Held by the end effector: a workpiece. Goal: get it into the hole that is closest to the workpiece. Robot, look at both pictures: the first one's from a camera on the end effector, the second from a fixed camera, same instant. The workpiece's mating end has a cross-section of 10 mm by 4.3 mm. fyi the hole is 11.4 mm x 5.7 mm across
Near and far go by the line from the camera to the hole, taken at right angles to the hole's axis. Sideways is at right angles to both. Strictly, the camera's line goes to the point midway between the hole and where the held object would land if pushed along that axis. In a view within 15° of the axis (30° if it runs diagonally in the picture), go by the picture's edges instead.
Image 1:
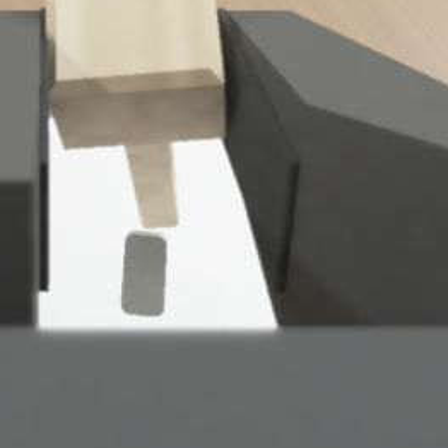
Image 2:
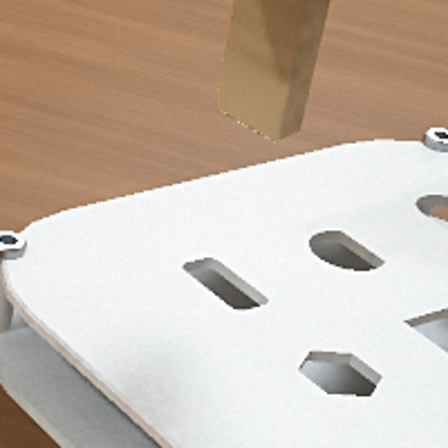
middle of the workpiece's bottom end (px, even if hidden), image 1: (158, 188)
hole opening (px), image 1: (144, 272)
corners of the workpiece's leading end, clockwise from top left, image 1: (142, 153), (169, 151), (174, 224), (146, 226)
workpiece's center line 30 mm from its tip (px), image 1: (135, 51)
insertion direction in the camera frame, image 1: [0.03, 0.51, 0.86]
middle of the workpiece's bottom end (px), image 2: (256, 121)
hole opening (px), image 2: (224, 283)
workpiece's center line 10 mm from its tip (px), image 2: (272, 43)
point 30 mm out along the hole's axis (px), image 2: (296, 55)
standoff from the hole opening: 20.5 mm
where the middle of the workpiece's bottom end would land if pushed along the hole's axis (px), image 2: (210, 271)
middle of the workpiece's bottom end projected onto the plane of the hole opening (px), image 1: (147, 250)

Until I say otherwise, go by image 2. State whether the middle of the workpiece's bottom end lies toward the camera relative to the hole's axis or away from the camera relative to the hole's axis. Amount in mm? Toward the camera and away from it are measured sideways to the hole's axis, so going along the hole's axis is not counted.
away, 2.1 mm

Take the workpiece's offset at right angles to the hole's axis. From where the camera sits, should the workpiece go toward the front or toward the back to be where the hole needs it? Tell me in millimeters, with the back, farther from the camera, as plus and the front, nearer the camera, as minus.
-2.1 mm

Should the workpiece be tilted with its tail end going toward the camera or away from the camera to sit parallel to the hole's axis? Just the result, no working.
away

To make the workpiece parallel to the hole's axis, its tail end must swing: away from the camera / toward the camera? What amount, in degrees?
away, 6.2°

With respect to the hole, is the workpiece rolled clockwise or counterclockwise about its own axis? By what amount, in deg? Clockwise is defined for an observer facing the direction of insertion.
counterclockwise, 6.0°

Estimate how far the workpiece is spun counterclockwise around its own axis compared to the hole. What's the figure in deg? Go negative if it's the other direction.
6.0

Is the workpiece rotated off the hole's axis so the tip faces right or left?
right

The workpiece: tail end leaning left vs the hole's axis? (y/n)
yes

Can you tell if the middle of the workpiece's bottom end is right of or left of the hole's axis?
left

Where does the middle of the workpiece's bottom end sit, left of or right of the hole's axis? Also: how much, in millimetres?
left, 2.1 mm
